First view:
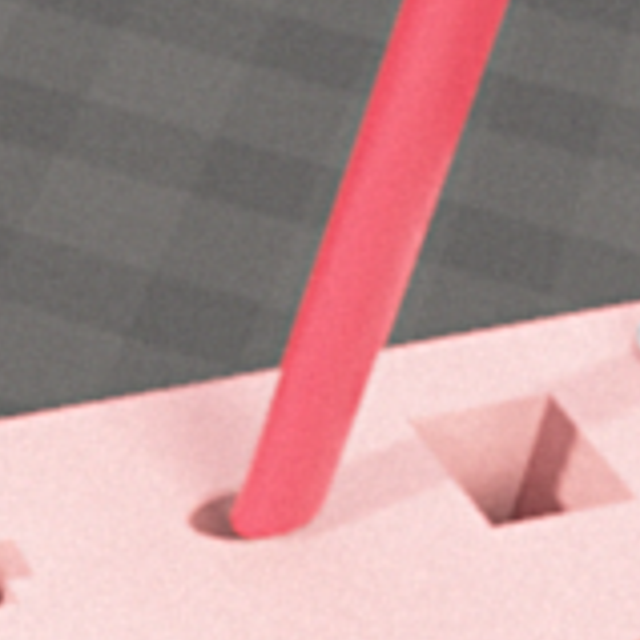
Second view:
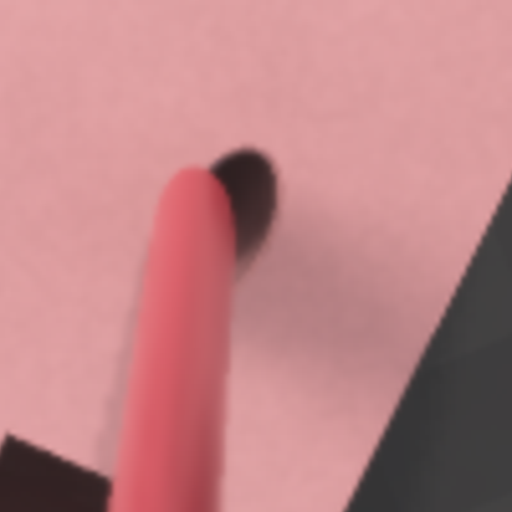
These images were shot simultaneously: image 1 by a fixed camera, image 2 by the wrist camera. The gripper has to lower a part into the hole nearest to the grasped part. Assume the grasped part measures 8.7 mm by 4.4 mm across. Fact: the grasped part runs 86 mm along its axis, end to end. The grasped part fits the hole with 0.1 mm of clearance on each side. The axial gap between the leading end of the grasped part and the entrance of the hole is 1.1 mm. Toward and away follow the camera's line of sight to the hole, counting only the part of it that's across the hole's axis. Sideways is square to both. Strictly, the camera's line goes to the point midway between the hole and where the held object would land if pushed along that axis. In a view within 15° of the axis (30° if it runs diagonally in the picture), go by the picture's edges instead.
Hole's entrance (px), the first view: (251, 512)
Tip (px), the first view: (279, 508)
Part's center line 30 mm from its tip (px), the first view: (399, 162)
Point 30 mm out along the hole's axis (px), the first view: (341, 157)
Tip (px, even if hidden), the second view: (193, 245)
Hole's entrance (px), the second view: (223, 229)
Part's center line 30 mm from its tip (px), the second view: (175, 422)
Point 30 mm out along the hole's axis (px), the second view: (250, 392)
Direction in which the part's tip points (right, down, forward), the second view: [0.01, -0.23, 0.97]
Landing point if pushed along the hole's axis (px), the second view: (192, 239)
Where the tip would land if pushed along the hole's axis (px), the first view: (275, 521)
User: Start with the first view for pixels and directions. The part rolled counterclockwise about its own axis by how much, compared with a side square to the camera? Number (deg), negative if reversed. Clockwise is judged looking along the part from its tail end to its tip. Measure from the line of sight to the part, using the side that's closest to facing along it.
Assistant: -25.2
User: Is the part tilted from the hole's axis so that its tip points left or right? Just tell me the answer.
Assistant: Left
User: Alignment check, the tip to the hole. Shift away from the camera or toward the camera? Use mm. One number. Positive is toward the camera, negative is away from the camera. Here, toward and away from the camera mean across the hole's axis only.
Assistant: 0
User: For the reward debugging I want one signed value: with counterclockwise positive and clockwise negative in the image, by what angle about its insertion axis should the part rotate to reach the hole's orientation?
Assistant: -24.4°
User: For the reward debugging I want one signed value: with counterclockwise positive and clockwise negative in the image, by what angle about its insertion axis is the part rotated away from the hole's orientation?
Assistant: 24.4°
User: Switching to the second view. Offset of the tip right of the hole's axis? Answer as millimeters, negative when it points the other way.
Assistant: -2
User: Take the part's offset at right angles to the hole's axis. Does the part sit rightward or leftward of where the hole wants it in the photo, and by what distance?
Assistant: Leftward, 2 mm
